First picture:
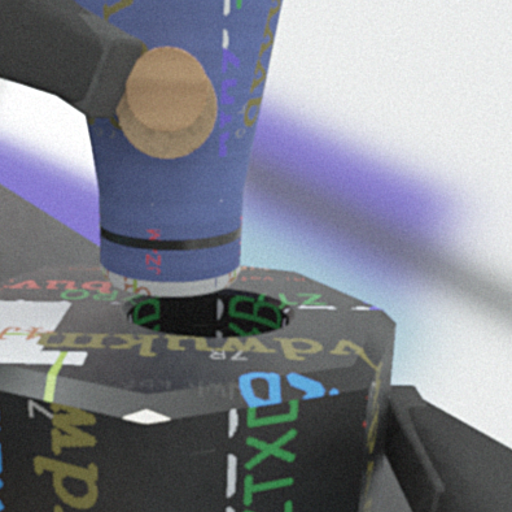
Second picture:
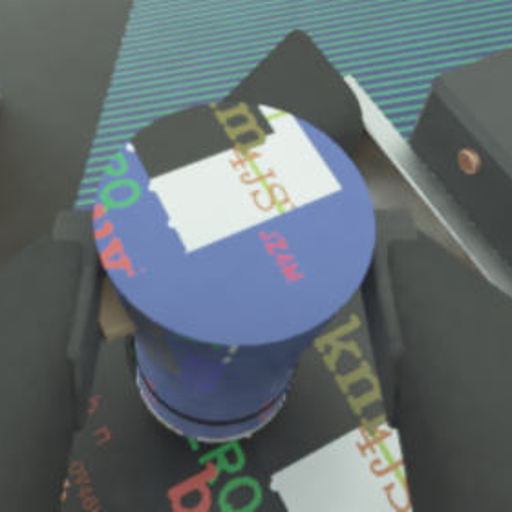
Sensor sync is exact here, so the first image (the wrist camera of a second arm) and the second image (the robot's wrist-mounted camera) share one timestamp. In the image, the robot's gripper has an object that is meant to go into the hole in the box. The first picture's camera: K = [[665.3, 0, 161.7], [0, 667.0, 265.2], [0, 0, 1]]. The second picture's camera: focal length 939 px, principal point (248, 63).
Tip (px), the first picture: (170, 272)
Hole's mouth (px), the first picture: (207, 309)
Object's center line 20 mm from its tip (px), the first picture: (171, 155)
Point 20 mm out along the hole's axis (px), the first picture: (210, 190)
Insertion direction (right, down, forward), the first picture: [-0.01, 0.97, 0.23]
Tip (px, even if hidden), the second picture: (213, 365)
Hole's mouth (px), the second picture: (214, 335)
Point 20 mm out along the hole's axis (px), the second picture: (211, 279)
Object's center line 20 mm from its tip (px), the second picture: (222, 305)
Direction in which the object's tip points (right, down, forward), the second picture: [-0.09, 0.66, 0.75]
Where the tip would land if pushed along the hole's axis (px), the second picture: (214, 378)
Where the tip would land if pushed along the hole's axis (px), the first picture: (169, 303)
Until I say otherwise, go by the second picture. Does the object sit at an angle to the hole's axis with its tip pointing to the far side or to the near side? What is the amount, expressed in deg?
2.0° to the near side
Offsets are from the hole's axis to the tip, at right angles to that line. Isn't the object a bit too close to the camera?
Yes
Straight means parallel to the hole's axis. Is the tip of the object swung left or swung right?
It's swung left.
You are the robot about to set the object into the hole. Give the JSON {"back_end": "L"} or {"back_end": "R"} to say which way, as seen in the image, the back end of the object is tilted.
{"back_end": "R"}
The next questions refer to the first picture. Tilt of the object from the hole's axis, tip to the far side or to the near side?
Far side
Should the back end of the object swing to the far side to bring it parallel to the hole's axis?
Yes
